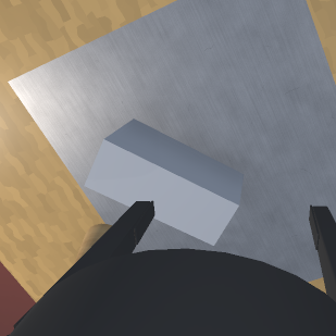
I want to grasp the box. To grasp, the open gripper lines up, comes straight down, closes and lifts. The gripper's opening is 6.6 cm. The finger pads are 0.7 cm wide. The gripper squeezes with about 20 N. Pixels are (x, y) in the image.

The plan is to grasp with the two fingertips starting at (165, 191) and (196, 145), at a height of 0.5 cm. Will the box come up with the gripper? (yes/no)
yes
